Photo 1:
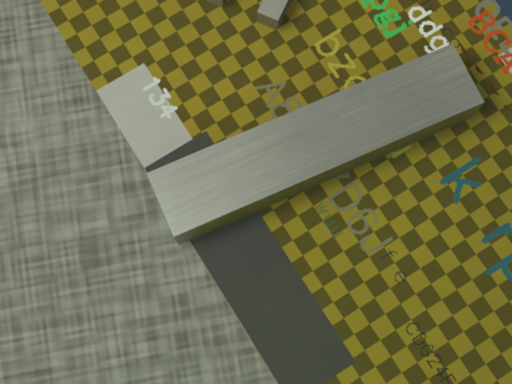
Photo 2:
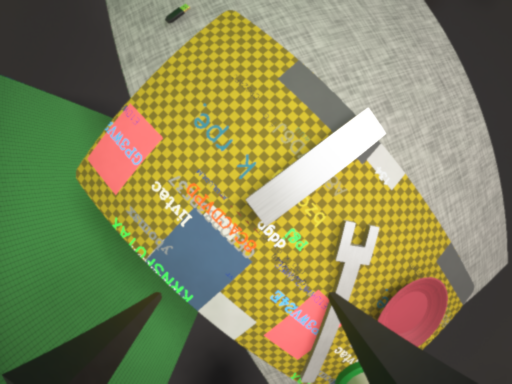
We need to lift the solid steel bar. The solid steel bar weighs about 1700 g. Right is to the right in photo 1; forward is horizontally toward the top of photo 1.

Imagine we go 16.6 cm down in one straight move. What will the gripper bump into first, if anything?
Nothing
